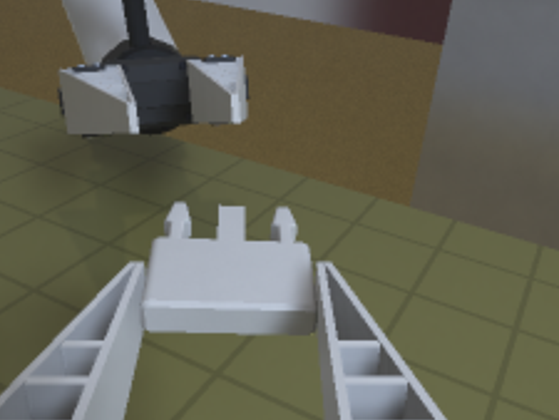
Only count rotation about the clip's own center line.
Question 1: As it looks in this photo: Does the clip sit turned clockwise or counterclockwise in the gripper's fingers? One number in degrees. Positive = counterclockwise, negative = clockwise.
-4
